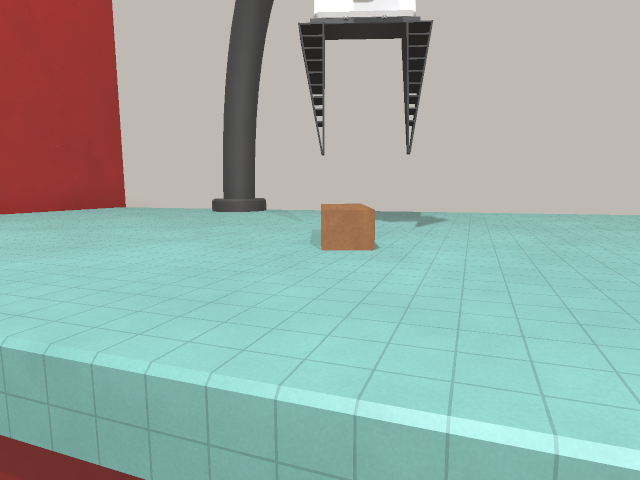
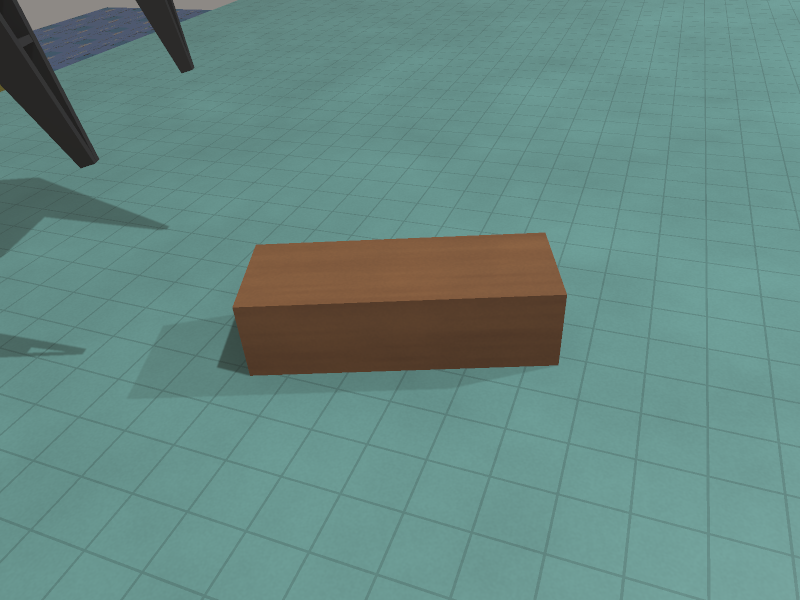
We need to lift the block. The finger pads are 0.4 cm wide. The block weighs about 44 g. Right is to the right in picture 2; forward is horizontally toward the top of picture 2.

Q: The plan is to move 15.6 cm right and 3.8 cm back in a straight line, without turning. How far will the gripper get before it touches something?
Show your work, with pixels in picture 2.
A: Path of the gripper's tip: [147, 109] to [773, 130]
Height above the table: 6.7 cm to 6.7 cm
Nothing is in the way.
Answer: All the way
